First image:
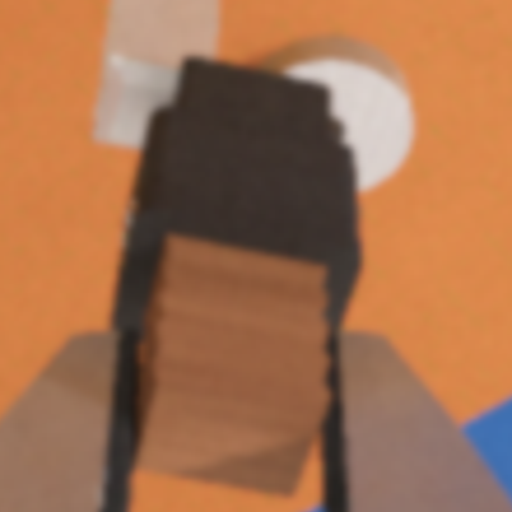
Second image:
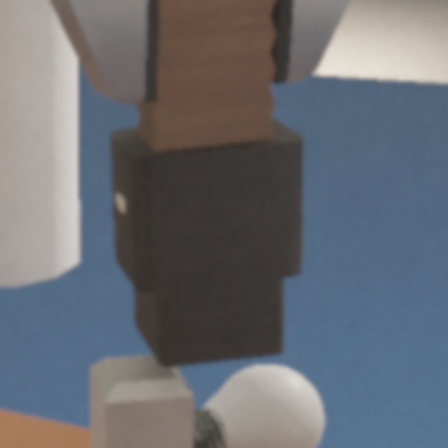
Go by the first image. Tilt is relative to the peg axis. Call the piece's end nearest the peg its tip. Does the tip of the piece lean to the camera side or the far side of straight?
It leans to the far side, by 2°.

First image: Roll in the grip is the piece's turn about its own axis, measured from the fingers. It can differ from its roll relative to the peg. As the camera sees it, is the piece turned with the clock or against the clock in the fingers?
with

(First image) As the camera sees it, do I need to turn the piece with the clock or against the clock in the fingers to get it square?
against

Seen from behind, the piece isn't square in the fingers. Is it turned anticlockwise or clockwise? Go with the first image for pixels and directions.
clockwise

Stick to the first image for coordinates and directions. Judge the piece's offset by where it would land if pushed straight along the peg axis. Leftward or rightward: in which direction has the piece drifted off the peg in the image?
Rightward

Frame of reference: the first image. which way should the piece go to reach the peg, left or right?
left
